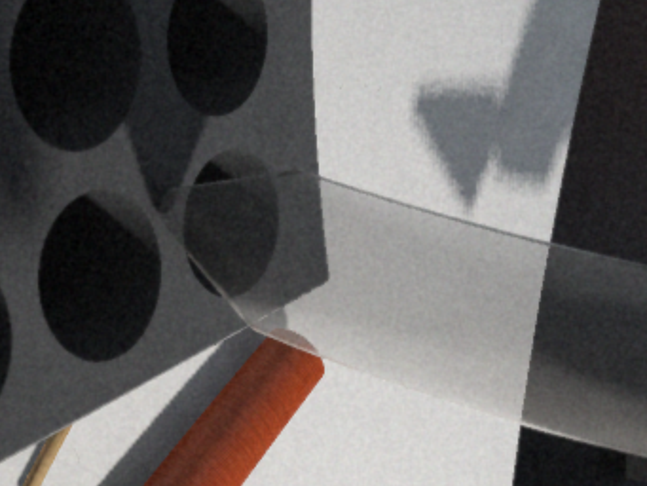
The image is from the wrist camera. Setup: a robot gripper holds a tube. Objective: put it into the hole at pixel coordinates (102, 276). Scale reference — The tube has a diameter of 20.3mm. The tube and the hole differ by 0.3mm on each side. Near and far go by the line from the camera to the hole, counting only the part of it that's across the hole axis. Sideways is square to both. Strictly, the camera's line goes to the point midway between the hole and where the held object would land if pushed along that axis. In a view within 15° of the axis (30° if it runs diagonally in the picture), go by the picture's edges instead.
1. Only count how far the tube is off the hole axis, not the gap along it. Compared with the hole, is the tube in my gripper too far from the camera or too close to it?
It's too far from the camera.

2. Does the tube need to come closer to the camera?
Yes.

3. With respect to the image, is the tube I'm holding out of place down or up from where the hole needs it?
up

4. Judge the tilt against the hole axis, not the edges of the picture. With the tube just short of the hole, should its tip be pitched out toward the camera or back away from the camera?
Back away from the camera

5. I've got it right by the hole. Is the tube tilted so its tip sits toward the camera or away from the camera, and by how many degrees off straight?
Tip toward the camera, 6.1°

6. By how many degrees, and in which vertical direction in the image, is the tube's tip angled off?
5.5° up

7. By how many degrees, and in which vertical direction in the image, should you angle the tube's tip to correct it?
5.5° down
